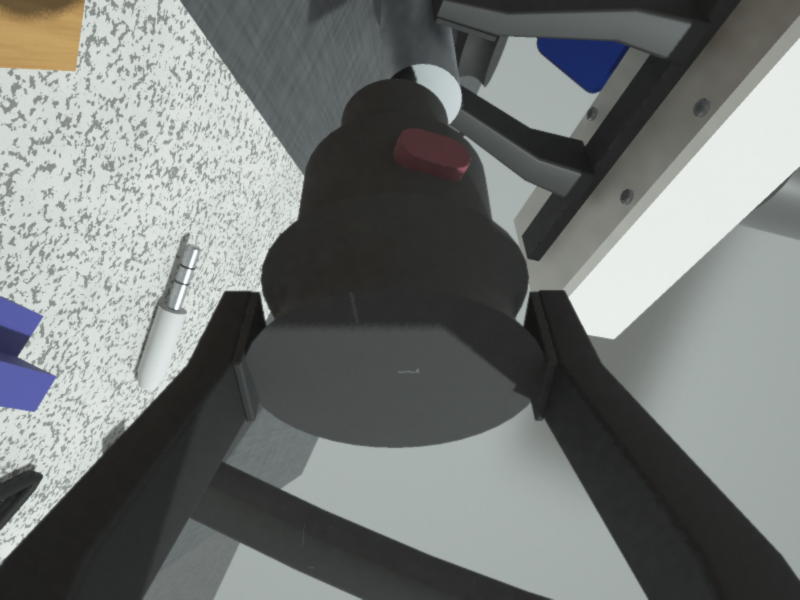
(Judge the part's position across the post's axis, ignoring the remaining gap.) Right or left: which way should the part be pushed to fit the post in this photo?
It should be pushed to the right.
